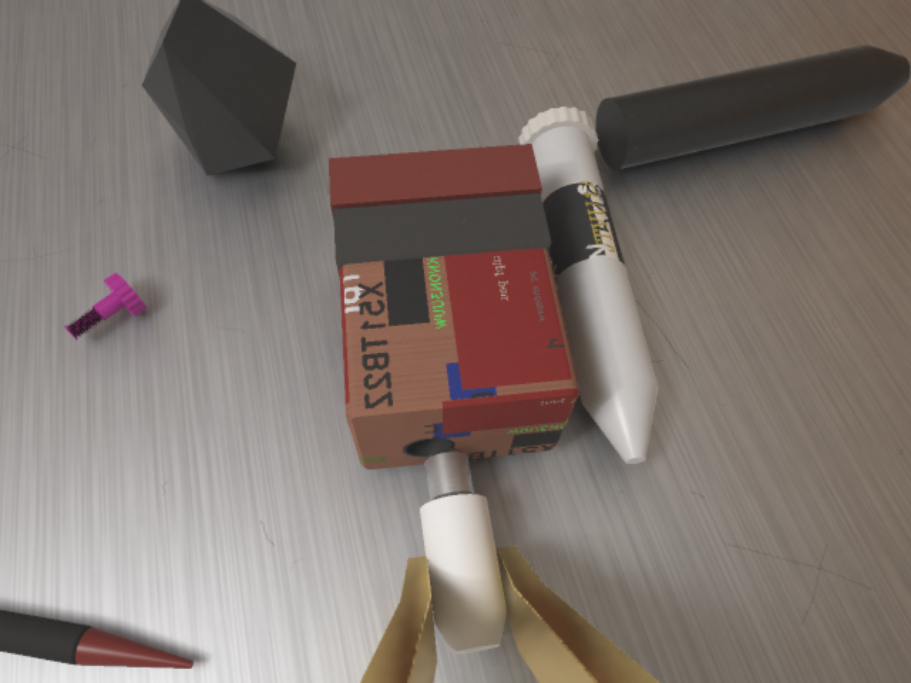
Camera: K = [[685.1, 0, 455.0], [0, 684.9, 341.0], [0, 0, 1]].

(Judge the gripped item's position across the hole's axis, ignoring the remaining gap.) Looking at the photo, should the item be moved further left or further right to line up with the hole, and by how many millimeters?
Further left, 4 mm

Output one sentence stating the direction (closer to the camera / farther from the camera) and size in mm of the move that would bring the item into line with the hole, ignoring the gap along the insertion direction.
Move it 3 mm closer to the camera.

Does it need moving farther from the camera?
No.

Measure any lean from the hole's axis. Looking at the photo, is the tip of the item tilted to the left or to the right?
To the left.

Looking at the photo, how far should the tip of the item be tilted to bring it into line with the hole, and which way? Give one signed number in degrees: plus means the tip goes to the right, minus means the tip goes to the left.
2°
